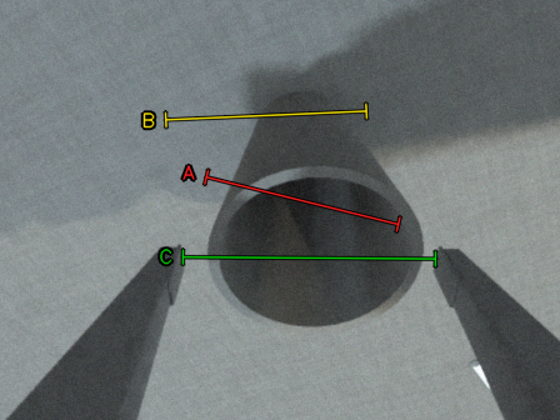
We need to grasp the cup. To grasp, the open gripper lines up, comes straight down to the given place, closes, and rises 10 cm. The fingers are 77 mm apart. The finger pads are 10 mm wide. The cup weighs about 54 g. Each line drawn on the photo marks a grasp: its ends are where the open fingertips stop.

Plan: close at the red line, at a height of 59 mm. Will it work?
Yes.
